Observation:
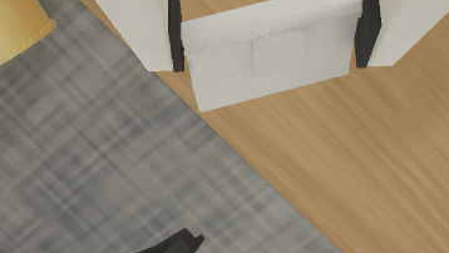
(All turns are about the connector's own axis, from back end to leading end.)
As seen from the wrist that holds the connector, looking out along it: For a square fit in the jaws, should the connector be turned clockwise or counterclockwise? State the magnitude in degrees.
Clockwise, 13.7 deg
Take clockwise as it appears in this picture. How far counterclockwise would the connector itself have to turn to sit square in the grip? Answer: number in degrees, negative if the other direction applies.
-13.7
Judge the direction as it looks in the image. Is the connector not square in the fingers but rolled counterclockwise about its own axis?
Yes
